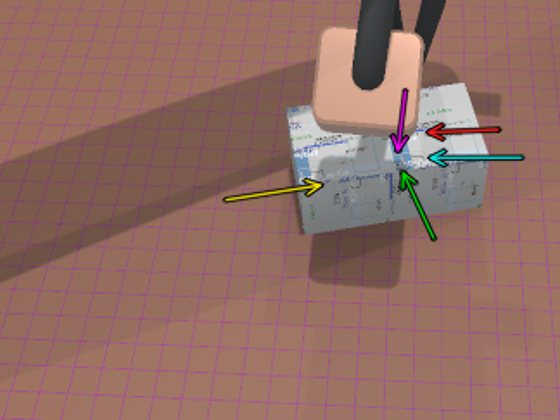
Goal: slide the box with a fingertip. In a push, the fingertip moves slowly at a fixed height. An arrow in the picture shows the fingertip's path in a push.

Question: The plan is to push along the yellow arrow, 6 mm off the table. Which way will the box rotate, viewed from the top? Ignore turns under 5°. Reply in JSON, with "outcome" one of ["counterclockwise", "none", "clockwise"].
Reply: {"outcome": "none"}
